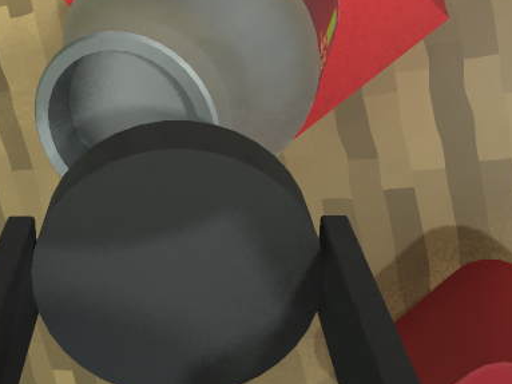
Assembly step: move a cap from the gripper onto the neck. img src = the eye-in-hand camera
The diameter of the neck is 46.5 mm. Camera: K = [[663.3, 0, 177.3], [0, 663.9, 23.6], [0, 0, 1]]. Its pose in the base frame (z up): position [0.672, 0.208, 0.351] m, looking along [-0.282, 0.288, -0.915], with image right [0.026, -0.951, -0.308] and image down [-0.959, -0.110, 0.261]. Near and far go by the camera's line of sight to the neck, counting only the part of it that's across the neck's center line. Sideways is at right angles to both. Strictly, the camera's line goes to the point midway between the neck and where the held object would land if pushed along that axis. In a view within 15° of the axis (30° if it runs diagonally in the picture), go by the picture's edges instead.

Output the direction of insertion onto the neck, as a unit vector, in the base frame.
[0.00, 0.00, -1.00]
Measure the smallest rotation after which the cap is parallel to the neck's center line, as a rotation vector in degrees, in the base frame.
[-18, 0, 0]
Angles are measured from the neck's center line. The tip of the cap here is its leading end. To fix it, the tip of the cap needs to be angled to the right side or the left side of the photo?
It needs to be angled to the right side.
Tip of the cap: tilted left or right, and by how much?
Left by 16°
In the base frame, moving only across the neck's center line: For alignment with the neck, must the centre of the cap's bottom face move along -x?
no
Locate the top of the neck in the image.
(121, 128)
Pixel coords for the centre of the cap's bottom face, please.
(177, 241)
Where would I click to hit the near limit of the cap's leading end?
(250, 138)
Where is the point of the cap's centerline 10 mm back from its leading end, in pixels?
(177, 275)
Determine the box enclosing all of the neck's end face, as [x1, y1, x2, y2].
[36, 36, 214, 215]
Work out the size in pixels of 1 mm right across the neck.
4.3
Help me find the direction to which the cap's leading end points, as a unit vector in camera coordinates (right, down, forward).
[0.00, -0.29, 0.96]
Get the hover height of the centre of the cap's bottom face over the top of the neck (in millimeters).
24.1
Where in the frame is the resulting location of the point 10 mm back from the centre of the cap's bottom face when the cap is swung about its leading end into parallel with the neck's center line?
(160, 273)
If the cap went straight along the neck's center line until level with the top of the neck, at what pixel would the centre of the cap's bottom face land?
(210, 181)
